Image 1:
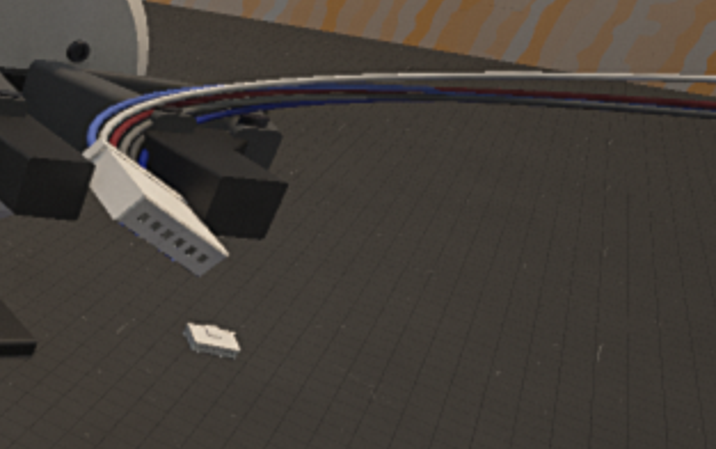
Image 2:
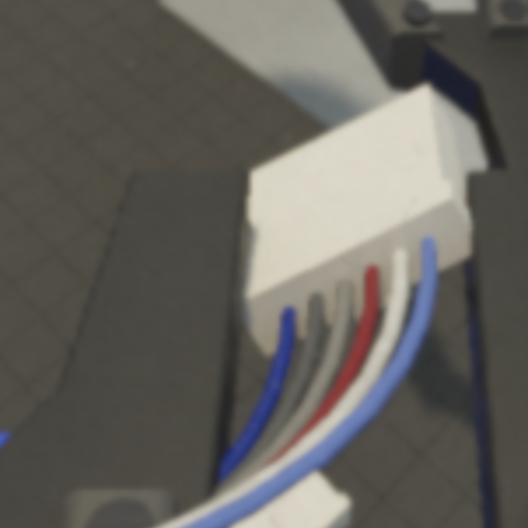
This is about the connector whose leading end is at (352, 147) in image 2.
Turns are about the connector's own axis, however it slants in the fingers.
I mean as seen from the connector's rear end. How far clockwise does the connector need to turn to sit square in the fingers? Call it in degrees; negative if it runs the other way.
28.4

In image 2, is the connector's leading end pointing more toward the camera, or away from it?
away

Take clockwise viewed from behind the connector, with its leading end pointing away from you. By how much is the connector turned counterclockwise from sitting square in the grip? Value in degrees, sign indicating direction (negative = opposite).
28.4

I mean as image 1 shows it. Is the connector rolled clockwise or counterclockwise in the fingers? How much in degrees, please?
clockwise, 28.4 degrees

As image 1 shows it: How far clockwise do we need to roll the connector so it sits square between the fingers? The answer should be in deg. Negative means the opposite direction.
-28.4
